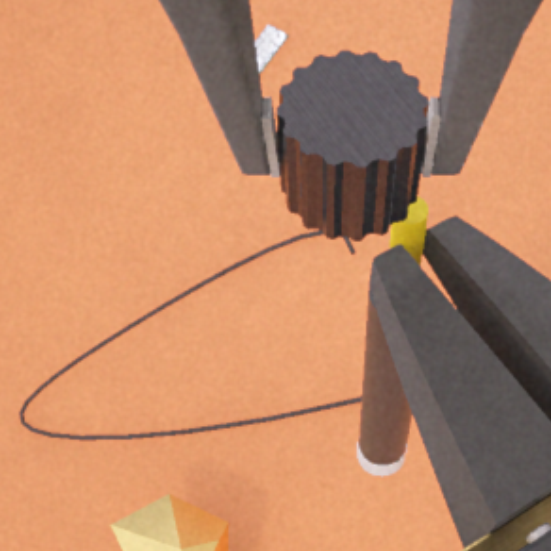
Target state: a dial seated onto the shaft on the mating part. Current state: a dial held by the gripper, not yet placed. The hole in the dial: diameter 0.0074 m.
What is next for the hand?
Move the dial 12.2 mm right and 2.0 mm away from the camera. Then slide it straight on.
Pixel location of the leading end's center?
[350, 182]
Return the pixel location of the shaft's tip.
[410, 209]
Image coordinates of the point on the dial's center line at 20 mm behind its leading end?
[352, 116]
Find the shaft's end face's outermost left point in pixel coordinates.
[392, 208]
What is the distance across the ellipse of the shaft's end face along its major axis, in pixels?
36 px
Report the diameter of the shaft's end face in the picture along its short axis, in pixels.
29 px
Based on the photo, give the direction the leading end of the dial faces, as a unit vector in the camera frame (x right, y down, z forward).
[-0.02, 0.61, 0.79]
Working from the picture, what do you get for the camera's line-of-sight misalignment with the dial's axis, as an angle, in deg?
36°
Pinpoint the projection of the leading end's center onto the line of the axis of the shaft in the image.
[414, 178]
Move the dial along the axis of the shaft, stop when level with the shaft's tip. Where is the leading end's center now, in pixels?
[349, 213]
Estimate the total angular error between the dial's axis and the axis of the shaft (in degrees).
1°
